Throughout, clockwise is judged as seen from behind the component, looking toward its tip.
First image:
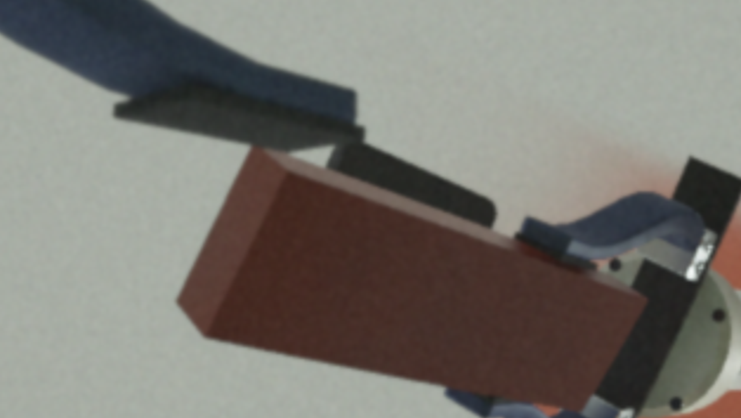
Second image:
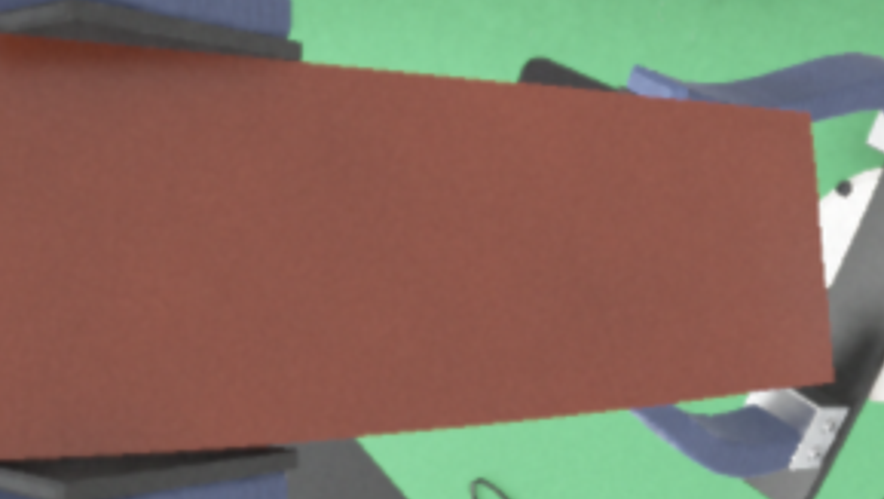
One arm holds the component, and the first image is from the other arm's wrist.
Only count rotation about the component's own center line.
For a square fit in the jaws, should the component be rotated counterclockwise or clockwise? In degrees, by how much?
Clockwise, 6 deg
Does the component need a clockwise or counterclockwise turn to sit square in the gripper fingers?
Clockwise
